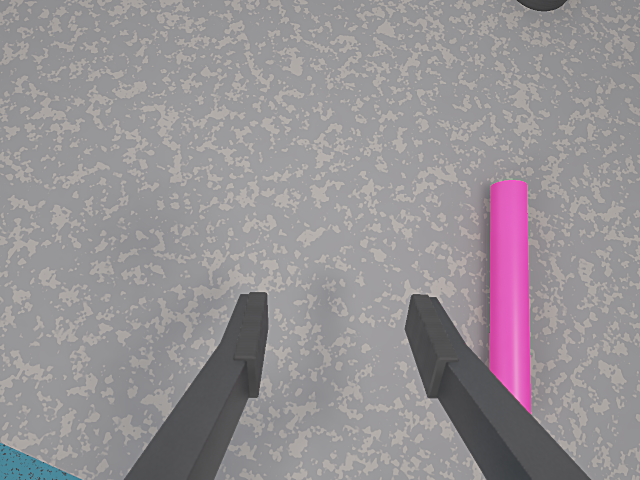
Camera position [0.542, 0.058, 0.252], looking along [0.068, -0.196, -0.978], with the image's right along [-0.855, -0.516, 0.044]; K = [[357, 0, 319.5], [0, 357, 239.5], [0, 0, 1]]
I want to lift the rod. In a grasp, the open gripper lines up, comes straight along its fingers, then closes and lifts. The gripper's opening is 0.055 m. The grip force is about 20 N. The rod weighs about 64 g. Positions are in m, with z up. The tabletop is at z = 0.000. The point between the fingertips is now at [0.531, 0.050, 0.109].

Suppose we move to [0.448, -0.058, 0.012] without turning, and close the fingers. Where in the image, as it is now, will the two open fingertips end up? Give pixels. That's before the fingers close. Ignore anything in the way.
[466, 240] and [543, 242]

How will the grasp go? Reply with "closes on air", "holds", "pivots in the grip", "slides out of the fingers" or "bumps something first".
holds

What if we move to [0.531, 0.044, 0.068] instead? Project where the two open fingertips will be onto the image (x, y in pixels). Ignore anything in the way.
[282, 300] and [390, 302]

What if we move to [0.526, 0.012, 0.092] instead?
[327, 244] and [445, 246]
